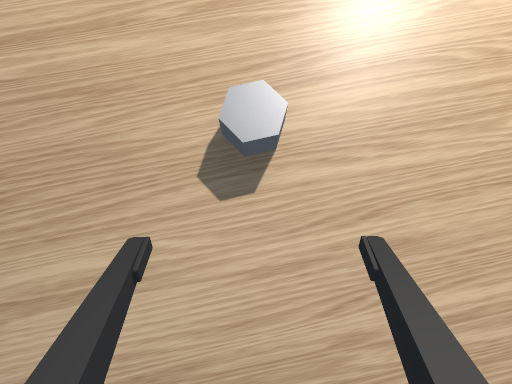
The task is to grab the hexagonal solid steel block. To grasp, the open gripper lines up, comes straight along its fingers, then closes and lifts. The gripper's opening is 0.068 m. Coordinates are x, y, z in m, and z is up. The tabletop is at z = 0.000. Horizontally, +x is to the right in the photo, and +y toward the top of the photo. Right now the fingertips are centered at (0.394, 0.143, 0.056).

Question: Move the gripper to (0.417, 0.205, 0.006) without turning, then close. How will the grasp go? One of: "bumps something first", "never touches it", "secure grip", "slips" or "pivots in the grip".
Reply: bumps something first
